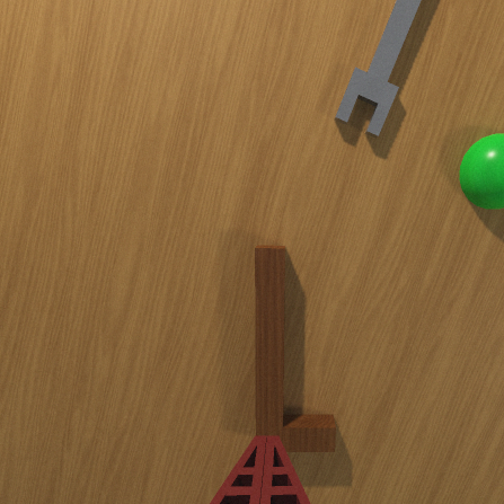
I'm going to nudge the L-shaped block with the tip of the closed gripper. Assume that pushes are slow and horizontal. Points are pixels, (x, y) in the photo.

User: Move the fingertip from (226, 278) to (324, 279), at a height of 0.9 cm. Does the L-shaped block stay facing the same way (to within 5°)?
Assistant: No
